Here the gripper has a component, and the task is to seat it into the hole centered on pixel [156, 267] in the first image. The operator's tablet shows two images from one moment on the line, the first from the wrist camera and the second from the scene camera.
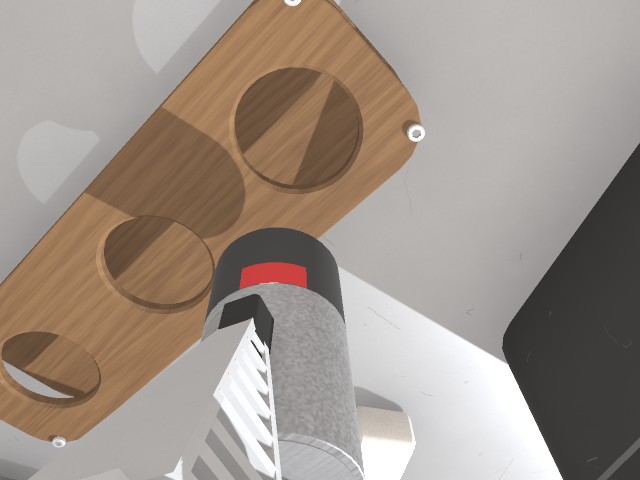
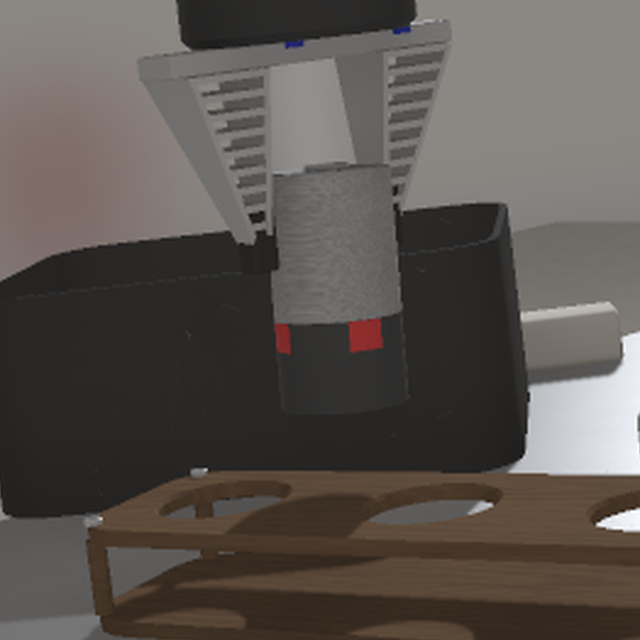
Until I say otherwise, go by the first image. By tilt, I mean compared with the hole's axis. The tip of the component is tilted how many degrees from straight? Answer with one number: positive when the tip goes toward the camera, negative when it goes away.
+2.4°

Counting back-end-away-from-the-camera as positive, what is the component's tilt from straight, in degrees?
2.4 degrees

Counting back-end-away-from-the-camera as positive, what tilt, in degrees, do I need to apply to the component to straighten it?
-2.4 degrees

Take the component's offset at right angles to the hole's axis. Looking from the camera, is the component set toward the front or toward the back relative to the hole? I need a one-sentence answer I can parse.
It is set toward the front.

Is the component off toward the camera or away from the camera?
toward the camera

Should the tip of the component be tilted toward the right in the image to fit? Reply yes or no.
yes

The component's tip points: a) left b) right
a

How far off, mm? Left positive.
-33.7 mm

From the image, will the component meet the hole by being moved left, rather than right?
Yes

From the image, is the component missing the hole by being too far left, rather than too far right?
No
